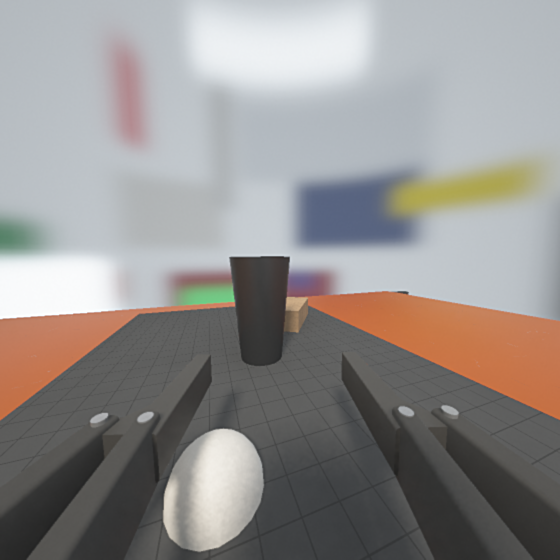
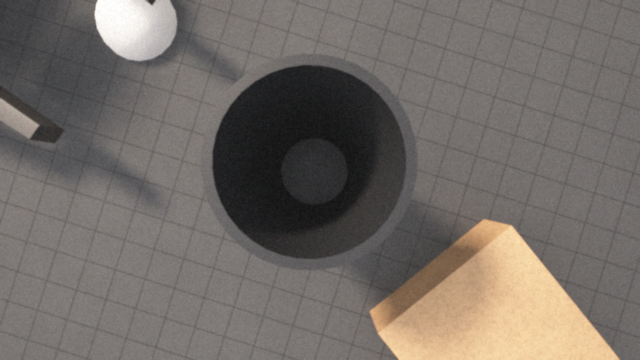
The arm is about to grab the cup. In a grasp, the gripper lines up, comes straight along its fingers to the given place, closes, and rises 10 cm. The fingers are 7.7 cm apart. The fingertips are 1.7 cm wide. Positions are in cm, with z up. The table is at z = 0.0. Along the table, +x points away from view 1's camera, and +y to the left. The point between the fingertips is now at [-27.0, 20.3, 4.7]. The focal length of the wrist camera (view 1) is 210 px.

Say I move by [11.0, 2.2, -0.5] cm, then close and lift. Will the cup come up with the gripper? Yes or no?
Yes

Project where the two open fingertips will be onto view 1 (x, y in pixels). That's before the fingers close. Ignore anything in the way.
[224, 321] and [293, 320]

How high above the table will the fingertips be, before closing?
4.3 cm

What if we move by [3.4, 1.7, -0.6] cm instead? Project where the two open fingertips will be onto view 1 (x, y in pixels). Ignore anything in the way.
[203, 352] and [305, 350]

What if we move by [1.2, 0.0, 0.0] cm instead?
[217, 358] and [336, 356]
